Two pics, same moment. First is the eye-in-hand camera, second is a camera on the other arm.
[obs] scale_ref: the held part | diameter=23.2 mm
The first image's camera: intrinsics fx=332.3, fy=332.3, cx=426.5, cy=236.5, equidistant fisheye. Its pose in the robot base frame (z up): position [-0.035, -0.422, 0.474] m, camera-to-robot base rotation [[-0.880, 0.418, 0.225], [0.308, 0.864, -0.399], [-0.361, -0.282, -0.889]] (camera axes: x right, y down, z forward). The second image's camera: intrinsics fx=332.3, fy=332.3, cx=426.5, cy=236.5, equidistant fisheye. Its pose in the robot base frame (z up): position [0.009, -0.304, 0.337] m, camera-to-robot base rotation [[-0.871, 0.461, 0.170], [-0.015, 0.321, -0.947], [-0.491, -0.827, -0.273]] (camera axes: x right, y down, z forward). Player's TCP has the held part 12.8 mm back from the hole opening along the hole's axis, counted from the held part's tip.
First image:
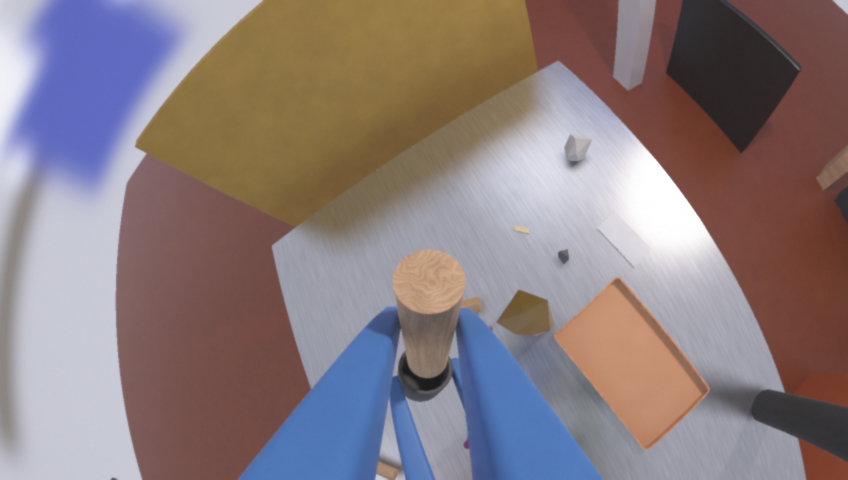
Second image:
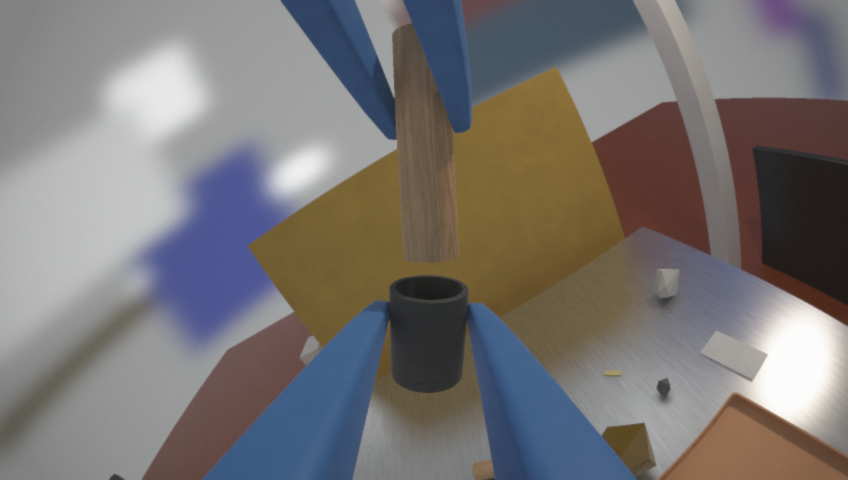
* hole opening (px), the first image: (425, 368)
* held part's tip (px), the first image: (427, 358)
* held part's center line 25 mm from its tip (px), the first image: (427, 346)
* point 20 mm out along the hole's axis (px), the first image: (429, 360)
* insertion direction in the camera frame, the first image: [-0.10, 0.56, 0.82]
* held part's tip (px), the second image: (431, 256)
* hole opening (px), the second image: (428, 287)
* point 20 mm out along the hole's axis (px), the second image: (430, 241)
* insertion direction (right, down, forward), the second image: [-0.02, 0.98, 0.20]
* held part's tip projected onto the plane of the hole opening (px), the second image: (430, 284)
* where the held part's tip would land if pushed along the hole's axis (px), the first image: (425, 363)
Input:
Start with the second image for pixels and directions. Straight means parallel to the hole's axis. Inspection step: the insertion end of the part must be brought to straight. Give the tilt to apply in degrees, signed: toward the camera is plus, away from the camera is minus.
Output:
-3°
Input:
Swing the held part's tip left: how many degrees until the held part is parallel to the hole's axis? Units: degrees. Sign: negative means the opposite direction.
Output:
4
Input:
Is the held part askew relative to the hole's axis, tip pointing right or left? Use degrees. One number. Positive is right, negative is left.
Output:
4
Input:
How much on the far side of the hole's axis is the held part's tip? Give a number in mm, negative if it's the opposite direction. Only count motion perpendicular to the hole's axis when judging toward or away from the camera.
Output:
3
